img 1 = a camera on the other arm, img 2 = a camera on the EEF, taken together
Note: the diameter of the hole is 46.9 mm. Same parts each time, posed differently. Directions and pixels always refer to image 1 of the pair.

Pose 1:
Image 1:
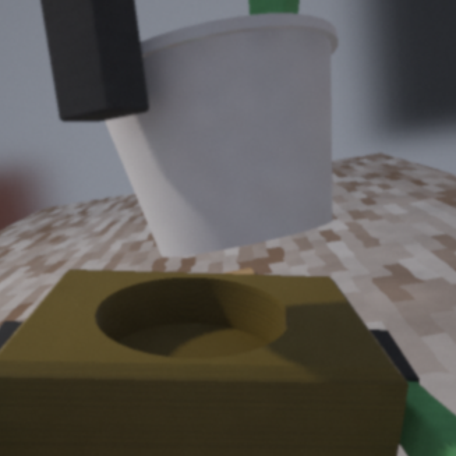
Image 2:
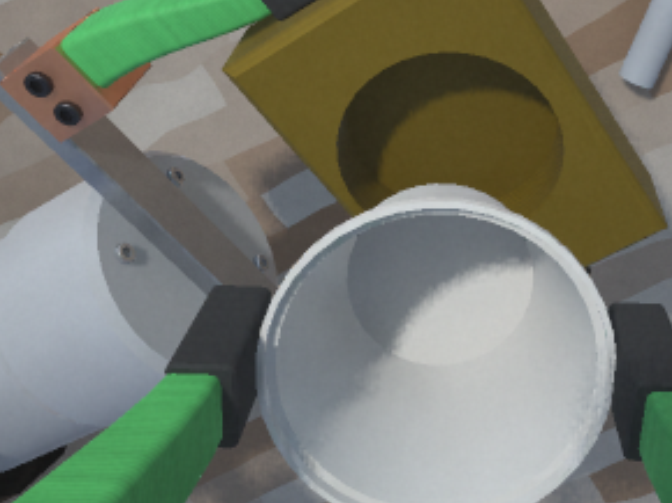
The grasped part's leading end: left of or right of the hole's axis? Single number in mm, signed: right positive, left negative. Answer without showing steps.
11.5

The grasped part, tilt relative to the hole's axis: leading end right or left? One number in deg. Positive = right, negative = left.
14

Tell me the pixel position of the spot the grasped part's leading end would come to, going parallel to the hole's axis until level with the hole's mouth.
(241, 327)

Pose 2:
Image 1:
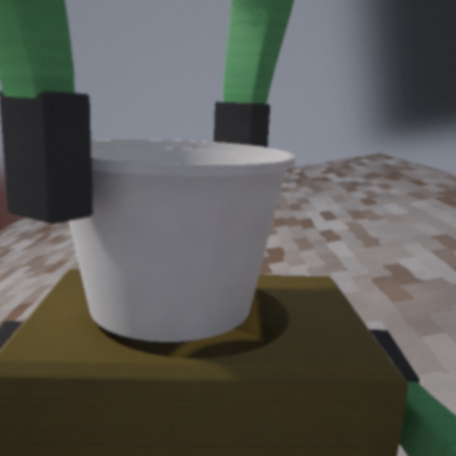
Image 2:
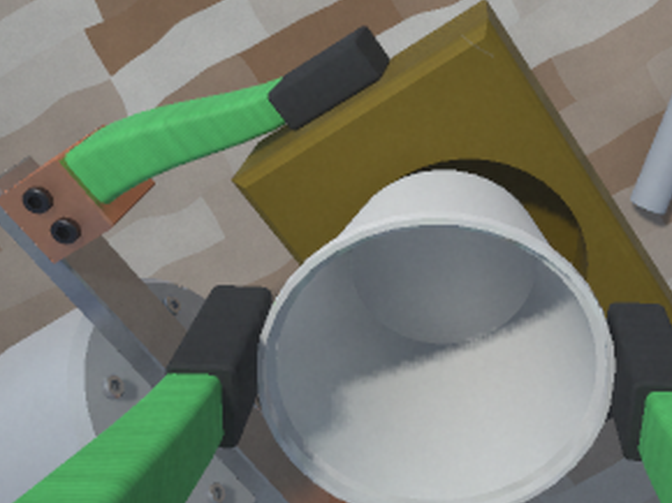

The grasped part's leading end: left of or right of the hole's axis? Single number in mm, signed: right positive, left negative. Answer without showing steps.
-5.4

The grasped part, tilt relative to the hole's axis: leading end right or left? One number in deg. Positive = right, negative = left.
0

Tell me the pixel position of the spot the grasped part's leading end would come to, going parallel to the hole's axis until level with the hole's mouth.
(171, 313)

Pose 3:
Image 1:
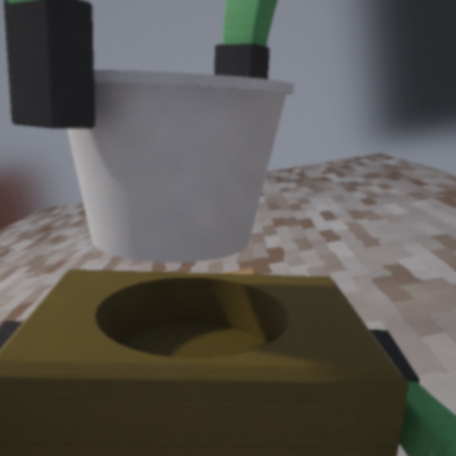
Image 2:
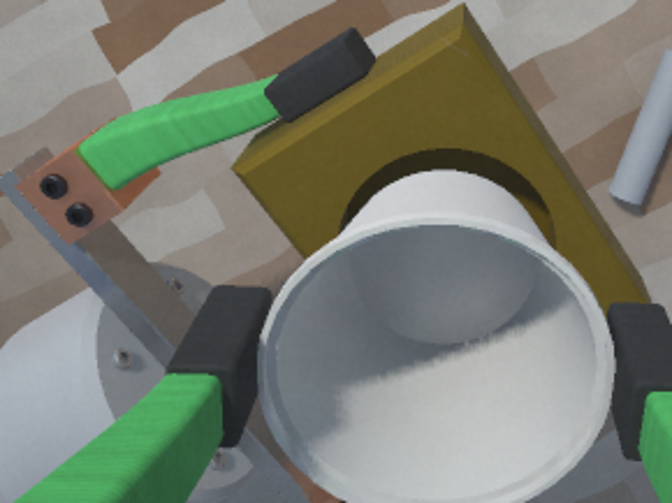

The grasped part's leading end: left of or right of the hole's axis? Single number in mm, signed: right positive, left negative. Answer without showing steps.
-5.7

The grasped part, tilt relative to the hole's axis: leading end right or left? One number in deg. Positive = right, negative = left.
0

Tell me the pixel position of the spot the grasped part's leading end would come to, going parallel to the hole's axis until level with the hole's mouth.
(171, 303)

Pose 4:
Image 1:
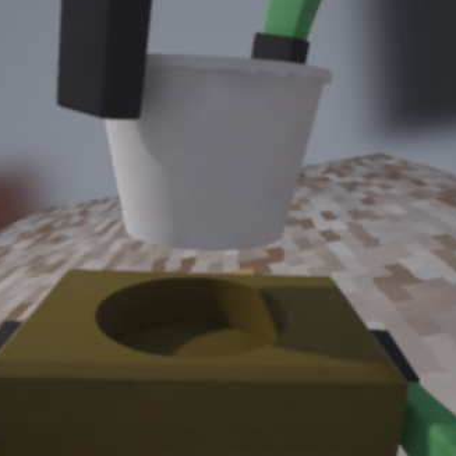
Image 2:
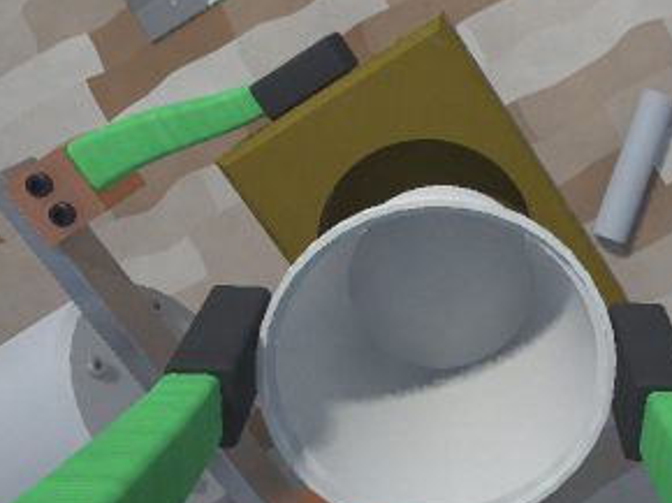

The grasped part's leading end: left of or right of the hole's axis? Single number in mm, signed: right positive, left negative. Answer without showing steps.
2.2

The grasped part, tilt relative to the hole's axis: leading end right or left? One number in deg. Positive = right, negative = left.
0

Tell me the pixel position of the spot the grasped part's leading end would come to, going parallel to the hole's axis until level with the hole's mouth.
(202, 305)
